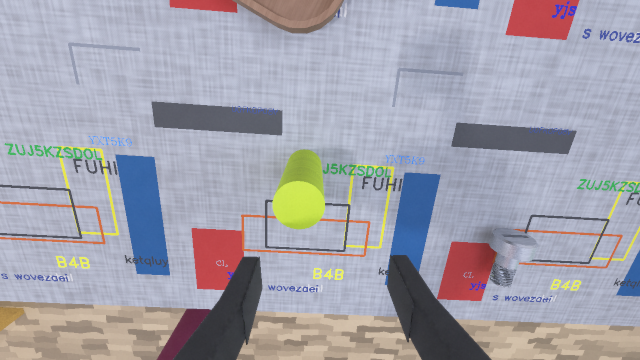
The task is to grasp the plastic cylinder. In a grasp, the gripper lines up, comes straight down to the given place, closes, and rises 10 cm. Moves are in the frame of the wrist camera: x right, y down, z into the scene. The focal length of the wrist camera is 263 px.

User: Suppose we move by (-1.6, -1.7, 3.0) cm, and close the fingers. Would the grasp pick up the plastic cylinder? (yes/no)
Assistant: no

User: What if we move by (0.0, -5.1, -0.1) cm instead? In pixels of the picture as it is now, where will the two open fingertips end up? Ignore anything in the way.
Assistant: (260, 174) and (389, 174)

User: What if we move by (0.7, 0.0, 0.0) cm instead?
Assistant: (274, 272) and (401, 271)

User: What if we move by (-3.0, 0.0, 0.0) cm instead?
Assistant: (203, 272) and (330, 271)

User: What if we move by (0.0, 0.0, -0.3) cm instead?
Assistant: (259, 274) and (390, 273)

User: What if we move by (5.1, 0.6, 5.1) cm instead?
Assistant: (347, 255) and (440, 254)

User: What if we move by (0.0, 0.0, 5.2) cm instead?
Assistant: (277, 247) and (369, 246)
